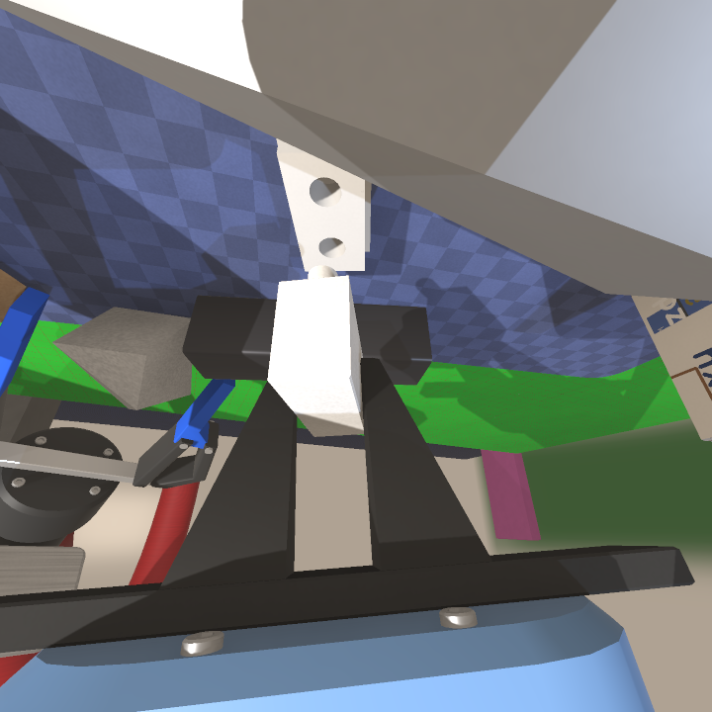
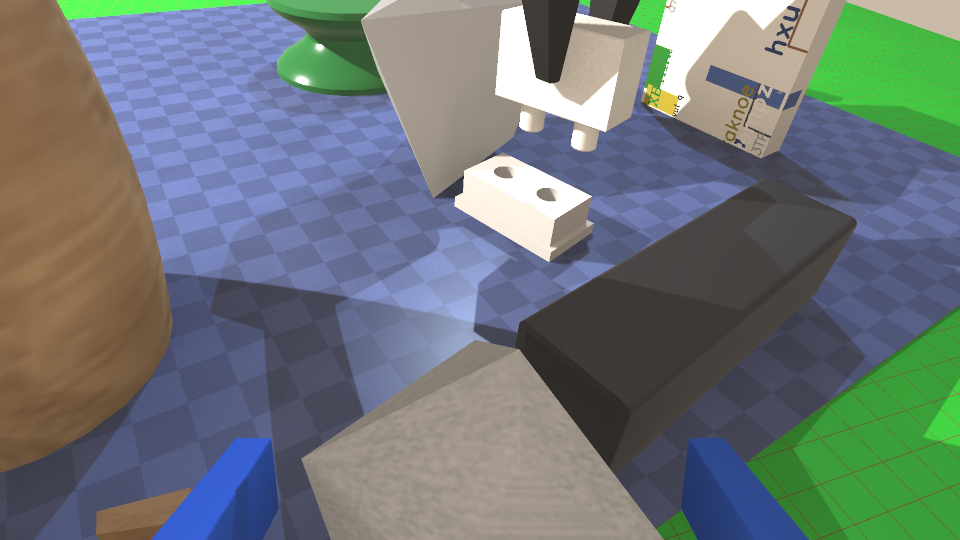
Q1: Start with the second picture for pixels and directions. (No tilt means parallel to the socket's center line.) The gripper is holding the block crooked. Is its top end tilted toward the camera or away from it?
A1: away

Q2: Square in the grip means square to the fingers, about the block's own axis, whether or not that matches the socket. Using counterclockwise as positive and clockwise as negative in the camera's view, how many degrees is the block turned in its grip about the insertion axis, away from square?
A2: +9°

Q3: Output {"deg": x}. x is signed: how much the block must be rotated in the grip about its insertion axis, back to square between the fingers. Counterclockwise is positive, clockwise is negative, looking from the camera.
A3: {"deg": -9}

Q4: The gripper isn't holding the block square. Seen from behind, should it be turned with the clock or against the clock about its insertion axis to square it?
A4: It should be turned with the clock.

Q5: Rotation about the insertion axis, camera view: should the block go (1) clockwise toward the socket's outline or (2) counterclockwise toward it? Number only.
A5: 1

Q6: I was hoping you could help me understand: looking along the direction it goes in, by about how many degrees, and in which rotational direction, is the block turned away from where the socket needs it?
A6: 4° counterclockwise

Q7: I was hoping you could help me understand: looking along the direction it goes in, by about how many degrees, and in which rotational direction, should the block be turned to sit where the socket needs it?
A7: 4° clockwise

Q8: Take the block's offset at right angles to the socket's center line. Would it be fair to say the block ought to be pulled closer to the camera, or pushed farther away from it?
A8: pushed

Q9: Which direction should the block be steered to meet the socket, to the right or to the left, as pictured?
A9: It should be steered to the left.
